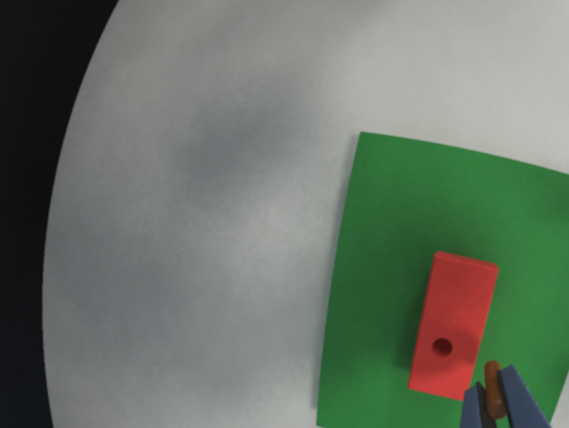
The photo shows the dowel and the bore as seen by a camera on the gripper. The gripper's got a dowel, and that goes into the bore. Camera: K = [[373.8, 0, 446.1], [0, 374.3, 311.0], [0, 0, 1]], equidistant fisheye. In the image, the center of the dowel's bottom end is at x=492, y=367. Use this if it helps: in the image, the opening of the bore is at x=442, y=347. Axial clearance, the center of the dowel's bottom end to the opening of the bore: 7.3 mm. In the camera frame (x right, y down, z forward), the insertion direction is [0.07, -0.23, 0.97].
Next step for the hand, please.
Move the dowel 20.3 mm left and 4.5 mm towards the camera. Then slide it straight in.
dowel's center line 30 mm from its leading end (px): x=496, y=402
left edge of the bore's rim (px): x=432, y=347
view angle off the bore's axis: 19°
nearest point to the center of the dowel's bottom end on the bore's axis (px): x=440, y=353
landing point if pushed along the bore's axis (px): x=491, y=360
